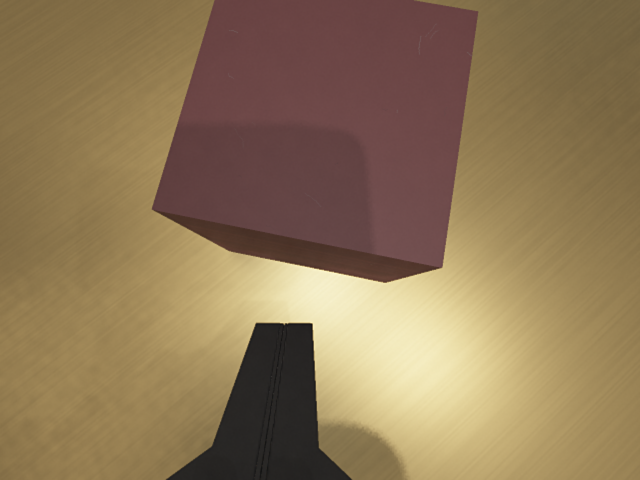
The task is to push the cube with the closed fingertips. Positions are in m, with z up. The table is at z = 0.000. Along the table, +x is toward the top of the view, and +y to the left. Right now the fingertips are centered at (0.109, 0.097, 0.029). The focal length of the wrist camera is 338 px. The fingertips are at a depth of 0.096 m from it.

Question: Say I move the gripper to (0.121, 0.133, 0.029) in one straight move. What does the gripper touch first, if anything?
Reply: Nothing

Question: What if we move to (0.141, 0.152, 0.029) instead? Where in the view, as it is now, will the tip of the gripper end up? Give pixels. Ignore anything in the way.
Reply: (103, 231)
